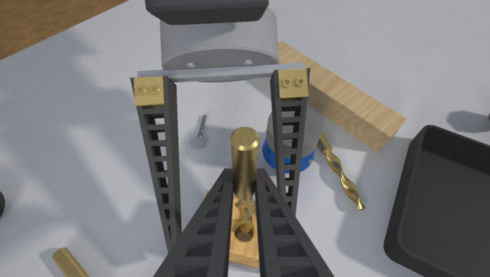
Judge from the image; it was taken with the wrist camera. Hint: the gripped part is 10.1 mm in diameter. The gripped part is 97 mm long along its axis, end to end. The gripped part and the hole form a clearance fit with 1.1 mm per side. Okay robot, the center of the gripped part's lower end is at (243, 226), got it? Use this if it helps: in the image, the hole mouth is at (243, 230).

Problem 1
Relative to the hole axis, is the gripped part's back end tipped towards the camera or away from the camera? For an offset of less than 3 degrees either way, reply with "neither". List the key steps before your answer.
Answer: If it were straight, the gripped part would be seen about 17° from end-on
It's seen about 18° from end-on
Its back end leans 18 - 17 = 1° away from the camera, so its bottom points towards the camera
=> neither

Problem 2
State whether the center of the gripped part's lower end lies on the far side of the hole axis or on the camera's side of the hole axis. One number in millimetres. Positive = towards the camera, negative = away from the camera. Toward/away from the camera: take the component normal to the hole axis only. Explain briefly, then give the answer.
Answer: Bottom at (243, 226), hole at (243, 230)
Gap along the axis ≈ 0.4 mm
Pushed straight in, it lands at (243, 227)
Its miss has a component of 3.6 px away from the camera
Scale that way ≈ 1.63 px/mm
Offset = 3.6 / 1.63 = 2.2 mm
=> -2.2

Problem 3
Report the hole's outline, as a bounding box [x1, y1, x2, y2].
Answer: [233, 220, 253, 240]

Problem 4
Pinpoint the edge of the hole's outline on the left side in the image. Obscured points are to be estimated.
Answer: (233, 230)

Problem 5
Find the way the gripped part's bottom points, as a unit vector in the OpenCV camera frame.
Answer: [-0.01, 0.57, 0.82]

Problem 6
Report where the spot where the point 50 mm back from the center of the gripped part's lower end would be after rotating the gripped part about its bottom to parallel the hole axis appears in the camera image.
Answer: (243, 194)
